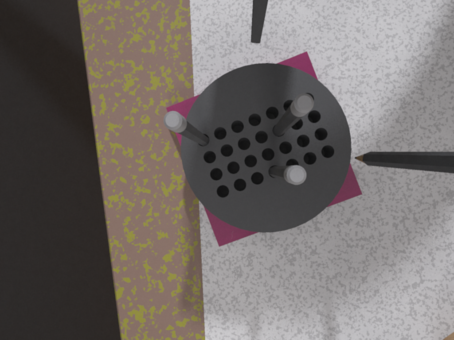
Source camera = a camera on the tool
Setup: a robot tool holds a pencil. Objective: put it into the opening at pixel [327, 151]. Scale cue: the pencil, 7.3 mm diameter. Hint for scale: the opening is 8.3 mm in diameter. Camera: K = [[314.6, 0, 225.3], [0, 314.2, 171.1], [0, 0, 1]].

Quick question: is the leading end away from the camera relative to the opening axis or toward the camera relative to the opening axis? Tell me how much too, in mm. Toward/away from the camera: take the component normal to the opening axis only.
Away, 8.7 mm

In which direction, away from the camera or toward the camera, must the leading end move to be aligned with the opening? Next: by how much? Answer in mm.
Toward, 8.7 mm

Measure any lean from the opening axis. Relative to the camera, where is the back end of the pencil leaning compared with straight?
Away from the camera

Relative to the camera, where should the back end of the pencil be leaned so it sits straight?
Toward the camera

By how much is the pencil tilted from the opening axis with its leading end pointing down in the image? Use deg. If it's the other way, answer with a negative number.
-4

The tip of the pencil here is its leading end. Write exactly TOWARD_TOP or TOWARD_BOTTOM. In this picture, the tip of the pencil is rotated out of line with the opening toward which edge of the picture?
TOWARD_TOP
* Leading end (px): x=355, y=157
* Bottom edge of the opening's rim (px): x=328, y=157
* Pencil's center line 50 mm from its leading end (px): x=408, y=160
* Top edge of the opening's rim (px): x=326, y=145
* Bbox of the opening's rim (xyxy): [321, 145, 334, 158]
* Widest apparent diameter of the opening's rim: 13 px
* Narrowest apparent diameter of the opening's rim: 13 px
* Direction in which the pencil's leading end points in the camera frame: [-0.03, -0.06, 1.00]
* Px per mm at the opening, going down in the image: 1.6
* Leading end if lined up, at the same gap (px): x=338, y=149
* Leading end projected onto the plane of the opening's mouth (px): x=342, y=158
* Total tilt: 6°
